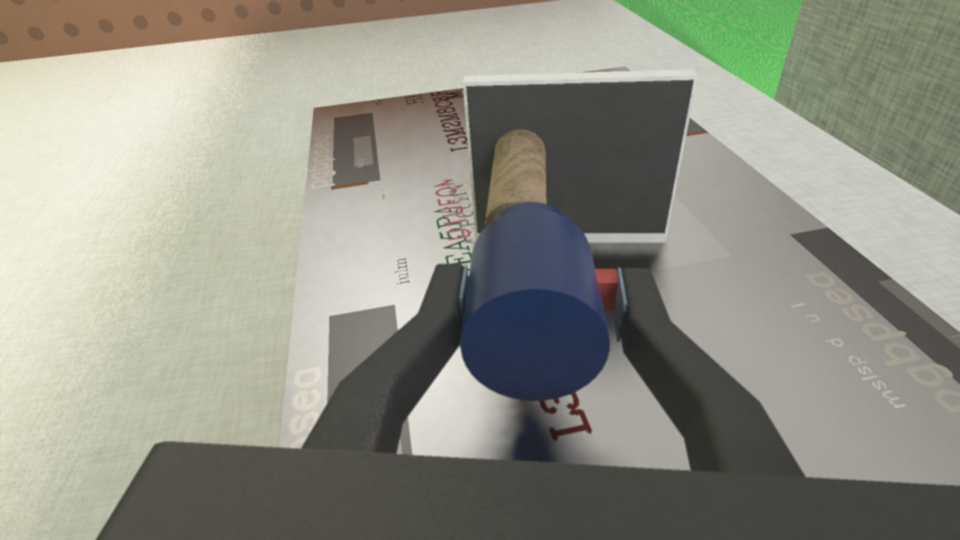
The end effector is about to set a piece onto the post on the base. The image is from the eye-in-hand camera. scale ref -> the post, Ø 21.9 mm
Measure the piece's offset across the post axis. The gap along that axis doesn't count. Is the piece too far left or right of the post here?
right

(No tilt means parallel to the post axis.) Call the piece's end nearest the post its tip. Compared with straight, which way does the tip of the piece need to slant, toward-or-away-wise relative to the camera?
Toward the camera

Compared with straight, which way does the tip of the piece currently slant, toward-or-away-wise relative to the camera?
Away from the camera

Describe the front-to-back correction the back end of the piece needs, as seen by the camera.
Leaning away from the camera

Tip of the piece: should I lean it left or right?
Right.
